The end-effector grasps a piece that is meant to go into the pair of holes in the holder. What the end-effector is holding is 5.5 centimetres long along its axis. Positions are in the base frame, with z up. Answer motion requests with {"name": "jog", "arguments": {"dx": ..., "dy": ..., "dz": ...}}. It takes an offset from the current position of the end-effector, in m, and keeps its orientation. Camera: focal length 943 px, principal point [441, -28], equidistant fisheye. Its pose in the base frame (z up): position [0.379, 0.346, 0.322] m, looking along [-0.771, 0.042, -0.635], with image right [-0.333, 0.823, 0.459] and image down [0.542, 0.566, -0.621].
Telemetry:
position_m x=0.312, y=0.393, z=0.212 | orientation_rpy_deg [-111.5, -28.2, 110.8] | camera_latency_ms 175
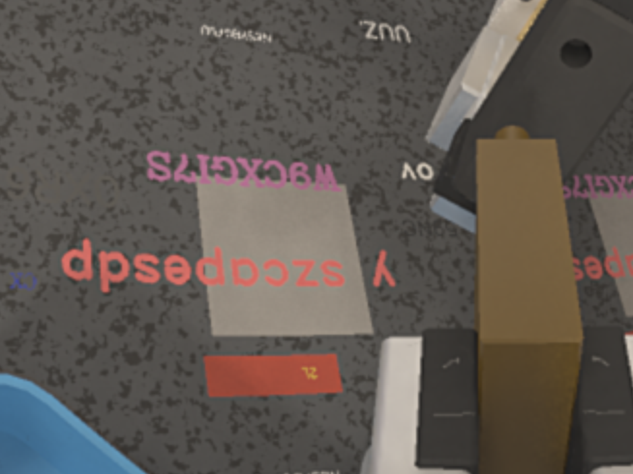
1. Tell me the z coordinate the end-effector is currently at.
0.212 m

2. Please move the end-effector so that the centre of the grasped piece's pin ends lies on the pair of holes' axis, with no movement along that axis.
{"name": "jog", "arguments": {"dx": -0.002, "dy": -0.001, "dz": 0.006}}

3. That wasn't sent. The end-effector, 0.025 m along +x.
{"name": "jog", "arguments": {"dx": 0.025, "dy": 0.000, "dz": 0.000}}
